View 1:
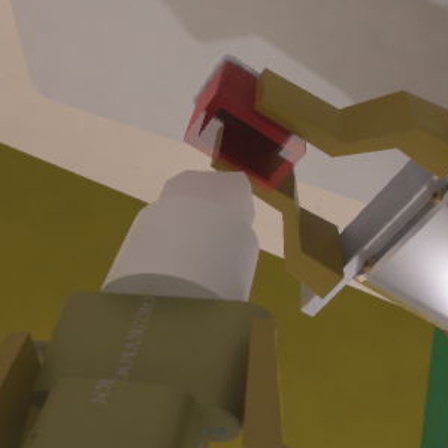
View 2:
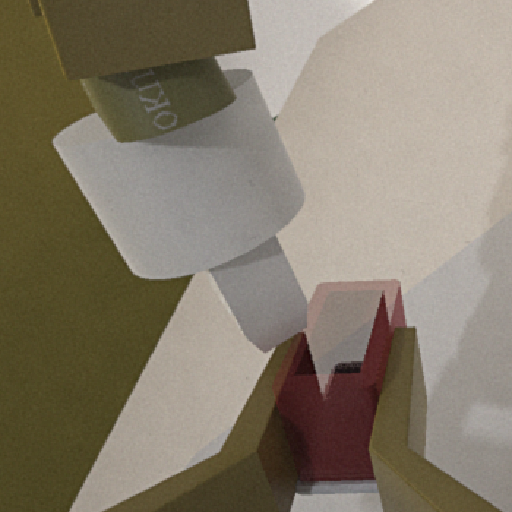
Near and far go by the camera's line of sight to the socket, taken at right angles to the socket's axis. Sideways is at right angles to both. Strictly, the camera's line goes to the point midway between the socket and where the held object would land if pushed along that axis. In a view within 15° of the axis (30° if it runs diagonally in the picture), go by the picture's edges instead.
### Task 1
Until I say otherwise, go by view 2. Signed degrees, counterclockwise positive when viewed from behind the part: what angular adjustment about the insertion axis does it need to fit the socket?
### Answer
-39

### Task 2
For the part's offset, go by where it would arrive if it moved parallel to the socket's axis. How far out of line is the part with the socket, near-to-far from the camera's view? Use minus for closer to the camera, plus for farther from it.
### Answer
+6 mm

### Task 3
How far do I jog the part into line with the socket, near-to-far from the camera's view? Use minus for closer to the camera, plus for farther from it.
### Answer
-6 mm

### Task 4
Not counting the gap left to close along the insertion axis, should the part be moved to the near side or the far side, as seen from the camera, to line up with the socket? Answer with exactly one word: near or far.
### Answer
near

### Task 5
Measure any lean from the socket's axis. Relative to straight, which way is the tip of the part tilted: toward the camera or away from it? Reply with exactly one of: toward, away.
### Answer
toward

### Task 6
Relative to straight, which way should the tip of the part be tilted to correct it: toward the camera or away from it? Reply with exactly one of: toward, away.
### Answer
away

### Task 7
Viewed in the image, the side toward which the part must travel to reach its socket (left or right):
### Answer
Right

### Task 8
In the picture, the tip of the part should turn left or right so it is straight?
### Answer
left

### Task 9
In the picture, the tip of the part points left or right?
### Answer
right
